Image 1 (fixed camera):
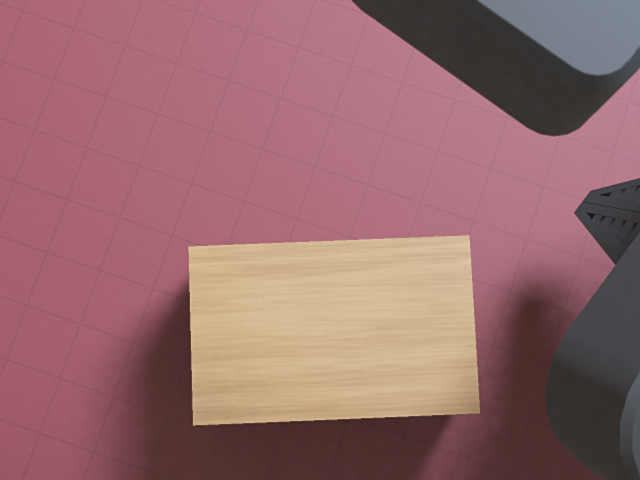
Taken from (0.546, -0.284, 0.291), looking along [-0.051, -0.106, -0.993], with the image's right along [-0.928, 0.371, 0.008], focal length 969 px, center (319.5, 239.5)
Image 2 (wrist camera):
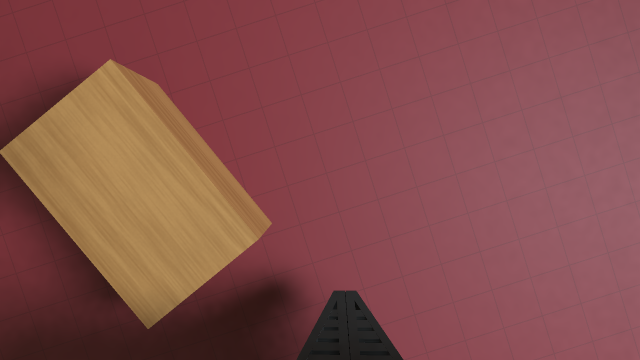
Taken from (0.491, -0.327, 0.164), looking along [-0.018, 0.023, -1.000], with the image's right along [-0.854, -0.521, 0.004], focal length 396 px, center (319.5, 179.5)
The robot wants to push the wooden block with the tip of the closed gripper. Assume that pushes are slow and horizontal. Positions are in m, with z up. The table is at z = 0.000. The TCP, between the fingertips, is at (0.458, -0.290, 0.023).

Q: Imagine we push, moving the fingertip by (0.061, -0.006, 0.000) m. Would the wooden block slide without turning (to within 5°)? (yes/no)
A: no

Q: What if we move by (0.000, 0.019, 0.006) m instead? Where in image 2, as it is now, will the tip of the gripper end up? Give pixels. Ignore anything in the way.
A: (316, 356)
